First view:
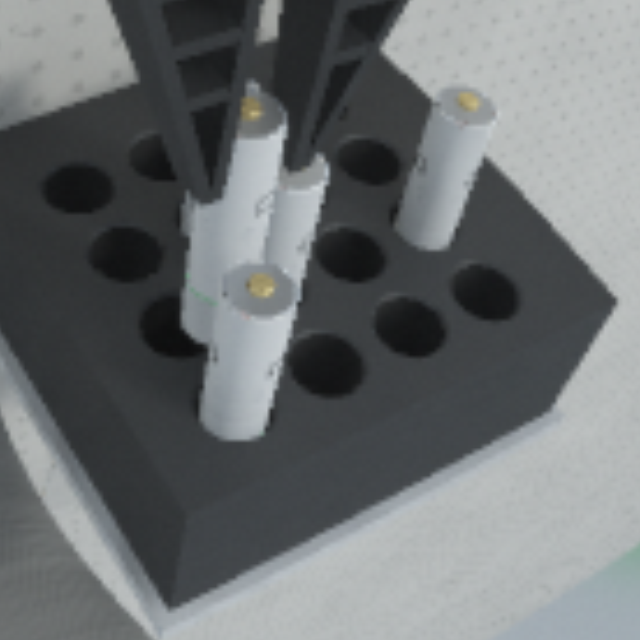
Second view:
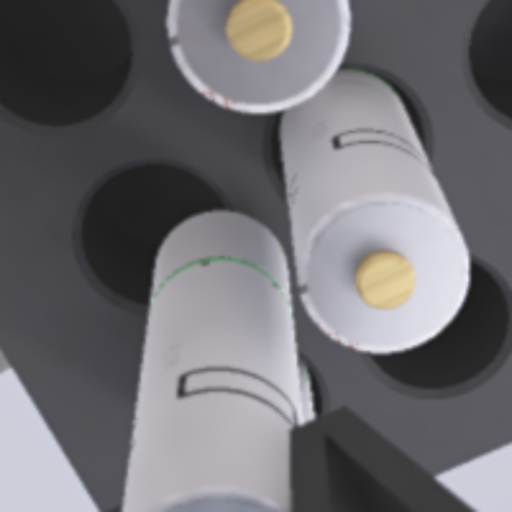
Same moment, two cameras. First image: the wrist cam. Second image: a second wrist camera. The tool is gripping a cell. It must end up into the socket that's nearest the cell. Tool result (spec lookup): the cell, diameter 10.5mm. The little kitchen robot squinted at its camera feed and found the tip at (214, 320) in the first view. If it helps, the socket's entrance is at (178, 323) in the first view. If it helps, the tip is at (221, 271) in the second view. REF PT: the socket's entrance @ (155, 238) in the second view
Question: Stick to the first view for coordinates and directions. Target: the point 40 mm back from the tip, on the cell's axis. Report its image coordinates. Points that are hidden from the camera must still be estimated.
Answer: (243, 134)
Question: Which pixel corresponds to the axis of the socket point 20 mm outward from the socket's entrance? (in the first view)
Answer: (188, 241)
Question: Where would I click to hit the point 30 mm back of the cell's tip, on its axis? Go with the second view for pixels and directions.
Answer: (218, 450)
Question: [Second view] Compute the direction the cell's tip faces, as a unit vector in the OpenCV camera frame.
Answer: [0.00, -0.34, 0.94]
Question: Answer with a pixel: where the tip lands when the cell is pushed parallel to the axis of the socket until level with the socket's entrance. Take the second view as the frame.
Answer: (221, 258)
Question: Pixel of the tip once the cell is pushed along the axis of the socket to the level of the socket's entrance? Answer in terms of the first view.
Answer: (212, 332)
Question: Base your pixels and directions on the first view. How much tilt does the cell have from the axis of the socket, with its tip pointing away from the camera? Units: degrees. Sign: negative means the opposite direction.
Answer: 0
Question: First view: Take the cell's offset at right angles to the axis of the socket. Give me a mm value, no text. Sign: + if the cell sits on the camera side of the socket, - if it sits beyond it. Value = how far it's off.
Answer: 1
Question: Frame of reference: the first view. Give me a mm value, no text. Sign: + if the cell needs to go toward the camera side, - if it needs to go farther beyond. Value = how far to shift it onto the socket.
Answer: -1
